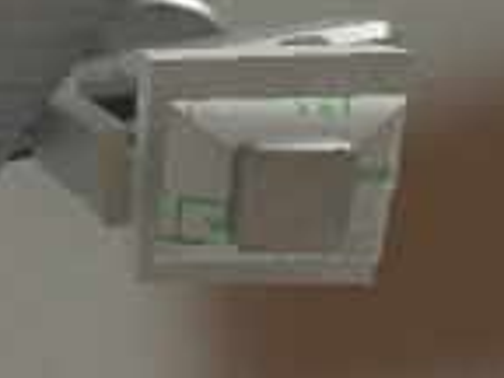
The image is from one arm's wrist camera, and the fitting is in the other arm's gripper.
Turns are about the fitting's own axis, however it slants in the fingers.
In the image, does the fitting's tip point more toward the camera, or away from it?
toward
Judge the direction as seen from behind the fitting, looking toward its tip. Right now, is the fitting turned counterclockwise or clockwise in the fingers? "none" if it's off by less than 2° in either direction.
counterclockwise
